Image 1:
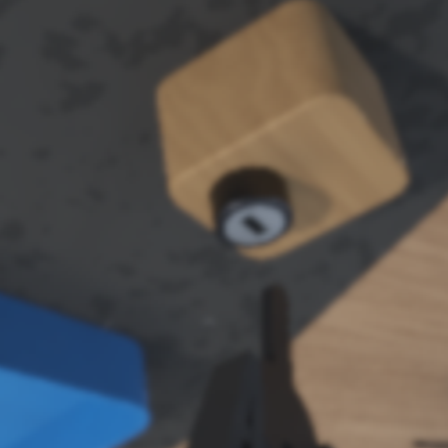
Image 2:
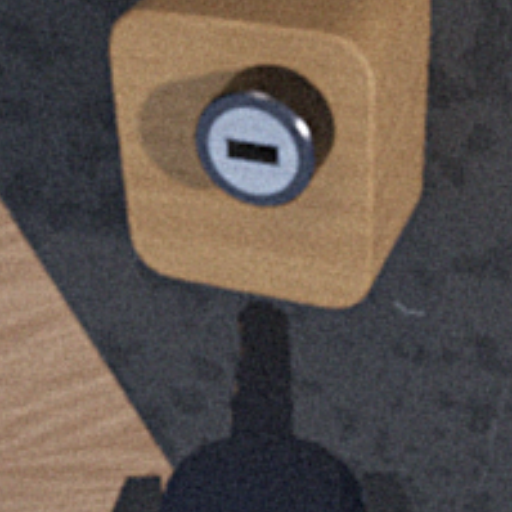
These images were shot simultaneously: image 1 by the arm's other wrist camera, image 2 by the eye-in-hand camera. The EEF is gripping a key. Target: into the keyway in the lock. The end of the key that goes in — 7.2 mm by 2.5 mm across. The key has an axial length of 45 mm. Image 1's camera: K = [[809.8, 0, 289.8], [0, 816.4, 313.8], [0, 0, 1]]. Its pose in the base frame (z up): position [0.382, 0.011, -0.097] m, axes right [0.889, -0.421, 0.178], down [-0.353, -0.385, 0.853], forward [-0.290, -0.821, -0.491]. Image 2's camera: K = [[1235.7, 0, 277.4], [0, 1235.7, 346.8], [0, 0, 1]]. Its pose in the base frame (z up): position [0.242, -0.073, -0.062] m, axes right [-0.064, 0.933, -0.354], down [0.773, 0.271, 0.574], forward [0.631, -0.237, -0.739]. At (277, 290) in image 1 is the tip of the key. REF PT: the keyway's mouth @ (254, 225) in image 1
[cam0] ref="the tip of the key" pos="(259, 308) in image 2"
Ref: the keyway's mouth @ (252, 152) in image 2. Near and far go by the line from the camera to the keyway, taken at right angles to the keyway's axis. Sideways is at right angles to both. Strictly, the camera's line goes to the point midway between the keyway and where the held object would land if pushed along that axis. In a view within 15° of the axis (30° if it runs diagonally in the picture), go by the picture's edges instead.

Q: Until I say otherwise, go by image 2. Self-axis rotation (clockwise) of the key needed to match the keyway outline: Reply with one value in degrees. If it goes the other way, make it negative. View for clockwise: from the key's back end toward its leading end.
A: -2
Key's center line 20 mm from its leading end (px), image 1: (278, 362)
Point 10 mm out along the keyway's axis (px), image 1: (261, 263)
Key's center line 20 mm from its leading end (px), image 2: (260, 418)
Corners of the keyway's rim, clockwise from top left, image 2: (225, 137), (279, 145), (279, 166), (226, 158)
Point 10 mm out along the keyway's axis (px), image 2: (225, 186)
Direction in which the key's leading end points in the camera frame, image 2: [-0.02, -0.64, 0.77]
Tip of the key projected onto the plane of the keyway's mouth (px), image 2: (324, 210)
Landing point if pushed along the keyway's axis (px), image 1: (256, 187)
